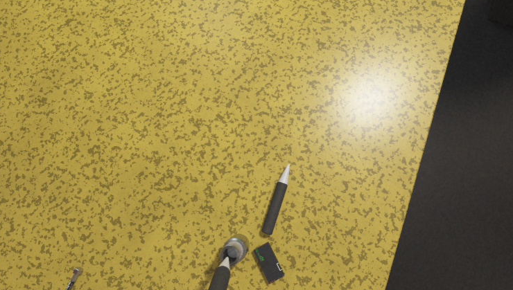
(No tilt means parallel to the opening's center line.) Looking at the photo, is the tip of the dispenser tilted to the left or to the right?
To the left.
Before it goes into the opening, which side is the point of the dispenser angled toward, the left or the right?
It's angled toward the left.
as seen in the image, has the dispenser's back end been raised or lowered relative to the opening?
it's been lowered.
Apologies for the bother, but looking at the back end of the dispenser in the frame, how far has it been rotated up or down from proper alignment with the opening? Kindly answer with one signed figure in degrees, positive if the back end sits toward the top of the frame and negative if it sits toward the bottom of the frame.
-15°
